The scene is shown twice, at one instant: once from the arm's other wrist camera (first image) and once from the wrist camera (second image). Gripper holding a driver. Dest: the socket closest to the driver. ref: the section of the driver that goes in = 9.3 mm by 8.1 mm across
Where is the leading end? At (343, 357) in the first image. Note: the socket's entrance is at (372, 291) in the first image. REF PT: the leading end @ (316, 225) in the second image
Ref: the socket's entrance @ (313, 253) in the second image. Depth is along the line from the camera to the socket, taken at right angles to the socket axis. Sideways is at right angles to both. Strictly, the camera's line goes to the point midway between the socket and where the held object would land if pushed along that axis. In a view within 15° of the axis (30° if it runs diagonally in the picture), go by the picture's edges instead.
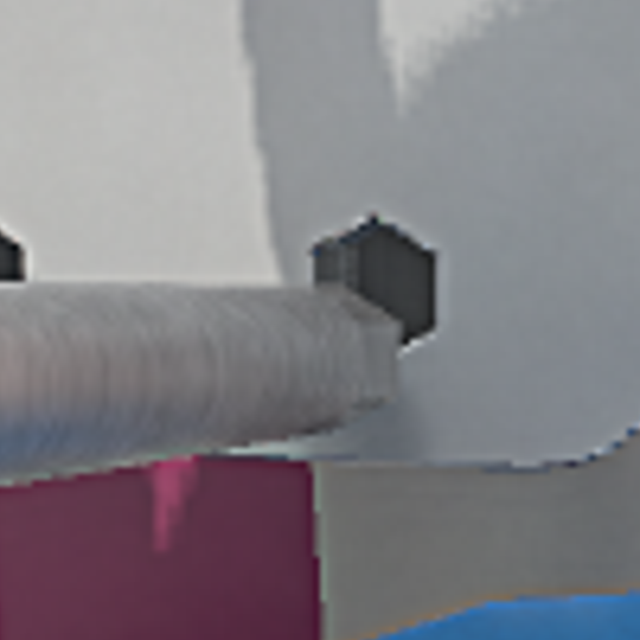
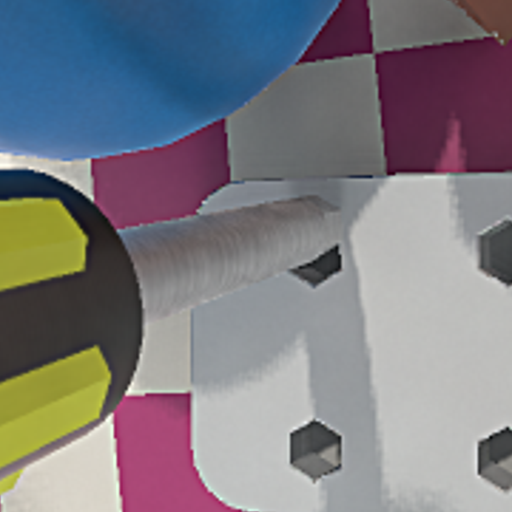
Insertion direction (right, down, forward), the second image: [0.39, -0.03, 0.92]
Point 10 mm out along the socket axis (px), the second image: (290, 254)
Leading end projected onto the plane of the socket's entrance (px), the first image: (353, 353)
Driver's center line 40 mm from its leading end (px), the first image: (89, 376)
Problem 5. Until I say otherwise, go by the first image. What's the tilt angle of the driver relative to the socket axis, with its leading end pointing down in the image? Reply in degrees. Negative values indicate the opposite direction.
5
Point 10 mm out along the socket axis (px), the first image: (328, 305)
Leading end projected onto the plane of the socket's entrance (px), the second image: (321, 225)
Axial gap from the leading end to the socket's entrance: 2.3 mm
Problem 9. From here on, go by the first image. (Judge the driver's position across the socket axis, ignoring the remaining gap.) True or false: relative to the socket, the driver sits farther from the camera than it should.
True
